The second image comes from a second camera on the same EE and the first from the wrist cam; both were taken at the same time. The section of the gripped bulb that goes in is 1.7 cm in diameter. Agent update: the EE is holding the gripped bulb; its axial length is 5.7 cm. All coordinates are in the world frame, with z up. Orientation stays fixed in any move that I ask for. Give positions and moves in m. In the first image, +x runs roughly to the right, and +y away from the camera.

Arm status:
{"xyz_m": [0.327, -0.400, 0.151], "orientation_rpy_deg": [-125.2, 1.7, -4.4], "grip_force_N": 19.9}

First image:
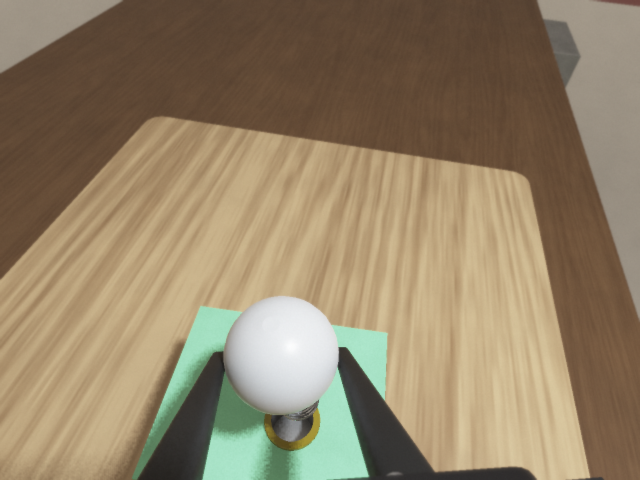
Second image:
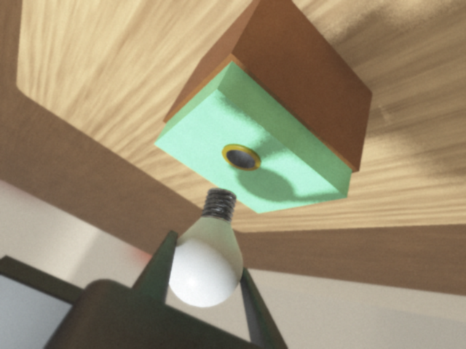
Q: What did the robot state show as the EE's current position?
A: [0.327, -0.400, 0.151]

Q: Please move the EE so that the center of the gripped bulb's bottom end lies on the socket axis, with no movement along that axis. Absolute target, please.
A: [0.325, -0.397, 0.151]
